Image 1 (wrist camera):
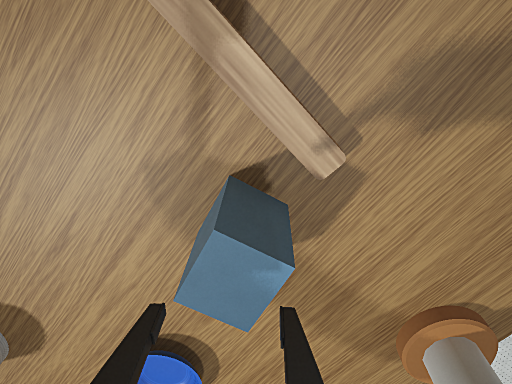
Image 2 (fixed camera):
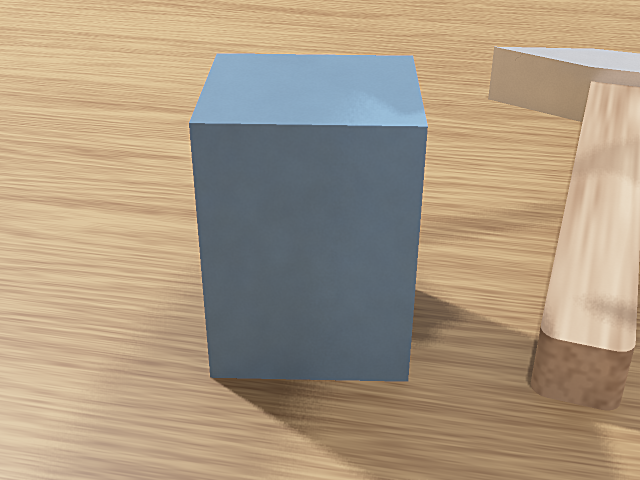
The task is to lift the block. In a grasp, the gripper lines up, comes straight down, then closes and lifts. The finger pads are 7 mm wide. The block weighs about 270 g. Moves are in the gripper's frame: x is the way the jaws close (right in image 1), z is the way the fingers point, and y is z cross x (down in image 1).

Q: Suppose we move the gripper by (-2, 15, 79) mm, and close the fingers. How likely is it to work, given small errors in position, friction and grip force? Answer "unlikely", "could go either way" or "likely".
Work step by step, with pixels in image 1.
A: Open fingertips: (197, 241) and (273, 243)
Their height above the table: 60 mm
Way in: a finger hits the block at (275, 262).
Answer: unlikely

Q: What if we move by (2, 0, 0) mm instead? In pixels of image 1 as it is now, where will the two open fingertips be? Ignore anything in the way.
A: (171, 308) and (284, 311)

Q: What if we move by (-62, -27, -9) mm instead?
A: (2, 269) and (128, 272)

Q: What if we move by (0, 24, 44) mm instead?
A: (190, 285) and (276, 287)

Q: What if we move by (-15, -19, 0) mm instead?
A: (126, 272) and (245, 275)

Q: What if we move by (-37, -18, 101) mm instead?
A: (151, 184) and (223, 185)
